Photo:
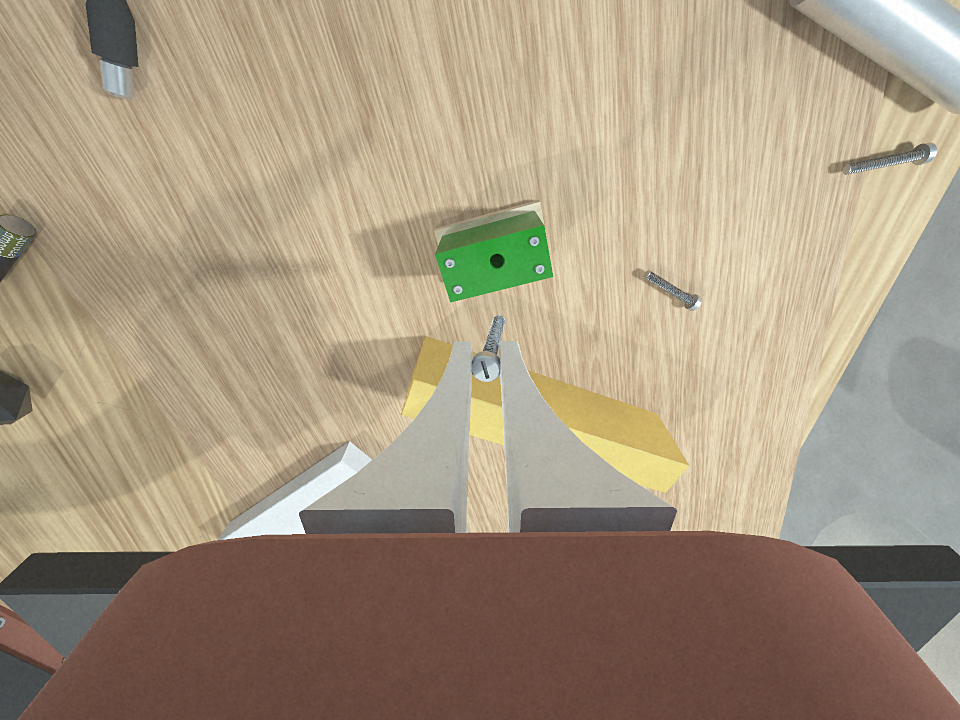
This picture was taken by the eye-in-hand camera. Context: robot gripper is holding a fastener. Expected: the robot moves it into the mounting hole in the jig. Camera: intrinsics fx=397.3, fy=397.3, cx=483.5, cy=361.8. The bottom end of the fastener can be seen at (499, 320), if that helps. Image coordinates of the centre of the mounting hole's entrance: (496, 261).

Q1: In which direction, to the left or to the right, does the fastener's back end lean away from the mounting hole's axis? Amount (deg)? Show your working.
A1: Tip at (499, 320)
30 mm back along its center line: (488, 358)
If it were straight, that would be at (502, 358)
The difference has a component of 13.9 px to the left
At about 3.11 px/mm, that's 13.9 / 3.11 = 4.5 mm
Its back end leans asin(4.5 / 30) = 9° that way, so its tip points to the right
=> Left, 9°
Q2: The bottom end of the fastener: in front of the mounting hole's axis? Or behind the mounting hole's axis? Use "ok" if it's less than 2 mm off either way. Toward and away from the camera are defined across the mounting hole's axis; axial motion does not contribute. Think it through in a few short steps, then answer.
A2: Tip at (499, 320), mounting hole at (496, 261)
Gap along the axis ≈ 37.2 mm
Pushed straight in, it lands at (496, 288)
Its miss has a component of 26.3 px away from the viewer
Scale that way ≈ 2.12 px/mm
Offset = 26.3 / 2.12 = 12.4 mm
=> Behind
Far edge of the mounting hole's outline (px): (497, 268)
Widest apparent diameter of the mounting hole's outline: 15 px
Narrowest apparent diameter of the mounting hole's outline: 14 px
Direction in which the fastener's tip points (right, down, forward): [0.15, -0.50, 0.85]
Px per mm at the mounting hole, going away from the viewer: 2.2
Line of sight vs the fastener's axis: 25°
